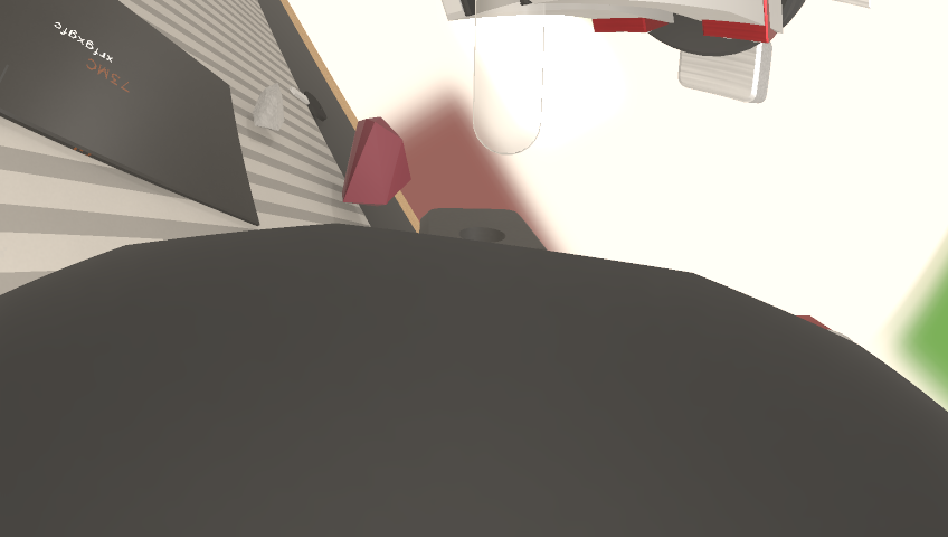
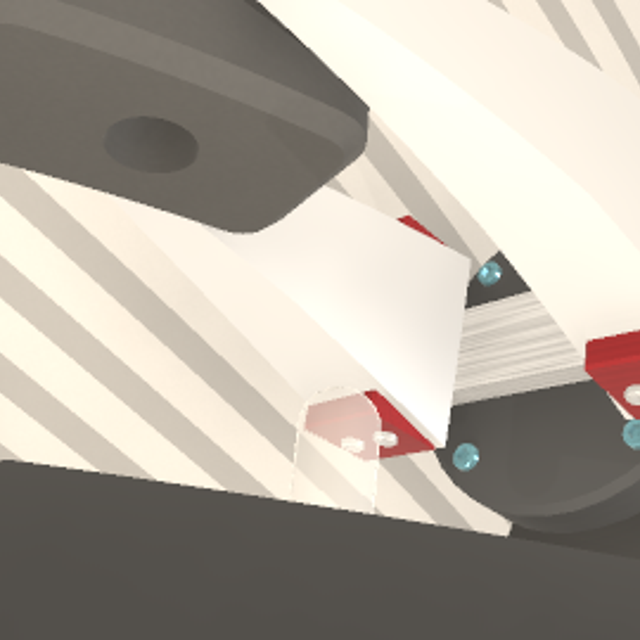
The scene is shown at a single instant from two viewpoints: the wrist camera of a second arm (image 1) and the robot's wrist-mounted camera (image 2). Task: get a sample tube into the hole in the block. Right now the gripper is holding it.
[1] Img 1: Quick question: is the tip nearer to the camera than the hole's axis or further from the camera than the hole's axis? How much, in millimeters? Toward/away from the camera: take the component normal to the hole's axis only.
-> 28.6 mm nearer

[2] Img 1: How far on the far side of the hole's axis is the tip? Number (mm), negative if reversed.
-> -28.6

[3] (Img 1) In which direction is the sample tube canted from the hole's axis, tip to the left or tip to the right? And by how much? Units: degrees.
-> 2 deg right

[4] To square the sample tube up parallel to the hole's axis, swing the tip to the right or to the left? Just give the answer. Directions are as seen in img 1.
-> Left
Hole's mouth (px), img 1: [482, 234]
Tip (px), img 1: [505, 154]
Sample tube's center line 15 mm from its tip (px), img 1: [509, 50]
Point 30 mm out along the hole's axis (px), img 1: [489, 101]
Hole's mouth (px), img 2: [150, 146]
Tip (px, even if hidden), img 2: [343, 389]
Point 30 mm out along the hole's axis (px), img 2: [104, 391]
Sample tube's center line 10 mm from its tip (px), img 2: [334, 471]
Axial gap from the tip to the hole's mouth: 22.1 mm
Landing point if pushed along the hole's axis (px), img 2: [355, 231]
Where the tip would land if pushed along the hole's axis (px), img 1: [495, 292]
